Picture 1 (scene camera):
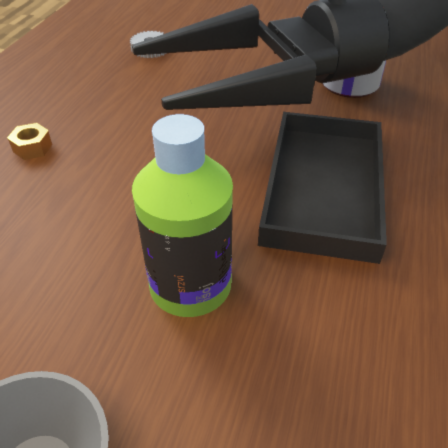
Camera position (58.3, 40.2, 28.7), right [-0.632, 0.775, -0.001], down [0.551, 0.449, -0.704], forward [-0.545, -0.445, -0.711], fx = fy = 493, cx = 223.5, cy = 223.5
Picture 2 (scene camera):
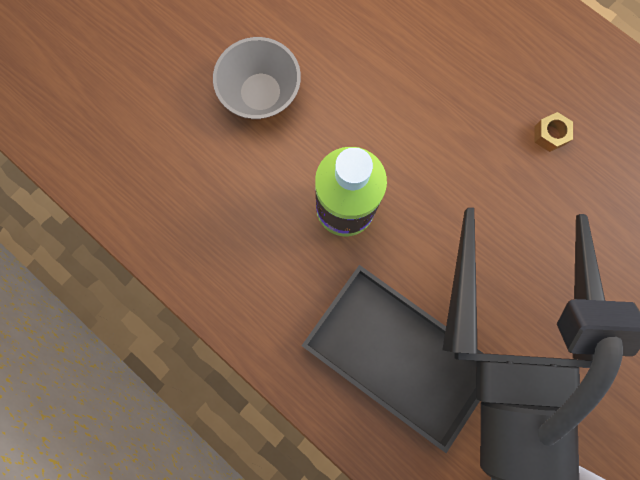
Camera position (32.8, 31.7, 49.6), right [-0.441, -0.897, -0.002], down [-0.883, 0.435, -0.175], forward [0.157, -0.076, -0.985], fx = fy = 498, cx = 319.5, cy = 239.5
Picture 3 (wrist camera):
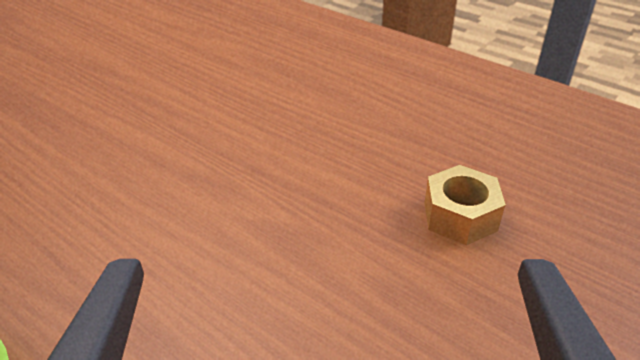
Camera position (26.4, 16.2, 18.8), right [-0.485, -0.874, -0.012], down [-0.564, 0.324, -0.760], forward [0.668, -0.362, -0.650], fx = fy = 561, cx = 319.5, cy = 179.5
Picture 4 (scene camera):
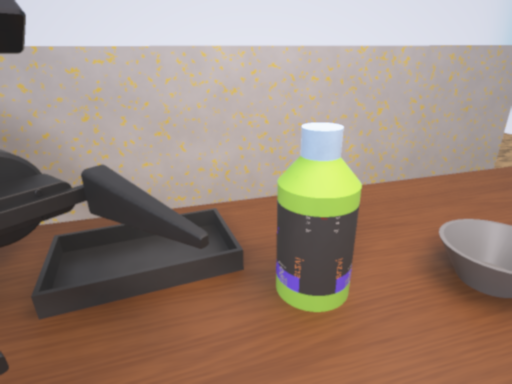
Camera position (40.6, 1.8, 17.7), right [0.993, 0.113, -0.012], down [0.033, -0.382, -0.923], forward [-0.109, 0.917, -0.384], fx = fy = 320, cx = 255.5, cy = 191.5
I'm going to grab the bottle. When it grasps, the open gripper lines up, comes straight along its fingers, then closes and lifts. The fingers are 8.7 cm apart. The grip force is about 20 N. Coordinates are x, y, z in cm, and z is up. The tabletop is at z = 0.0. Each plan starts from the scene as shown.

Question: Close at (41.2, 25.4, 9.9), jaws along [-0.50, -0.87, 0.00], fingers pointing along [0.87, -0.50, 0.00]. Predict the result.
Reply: It slips out of the fingers as they lift.

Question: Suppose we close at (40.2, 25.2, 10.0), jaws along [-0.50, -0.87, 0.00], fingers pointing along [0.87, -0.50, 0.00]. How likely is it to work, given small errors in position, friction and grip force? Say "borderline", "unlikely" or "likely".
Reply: unlikely

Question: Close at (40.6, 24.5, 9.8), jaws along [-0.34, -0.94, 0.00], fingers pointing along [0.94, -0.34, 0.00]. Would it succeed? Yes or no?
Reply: No

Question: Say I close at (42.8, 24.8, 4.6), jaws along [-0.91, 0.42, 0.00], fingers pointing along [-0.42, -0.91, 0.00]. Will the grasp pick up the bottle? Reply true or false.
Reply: true

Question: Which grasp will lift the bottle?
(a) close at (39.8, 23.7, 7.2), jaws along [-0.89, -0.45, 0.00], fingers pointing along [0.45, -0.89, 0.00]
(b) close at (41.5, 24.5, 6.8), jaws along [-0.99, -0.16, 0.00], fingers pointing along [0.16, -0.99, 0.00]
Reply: (b)
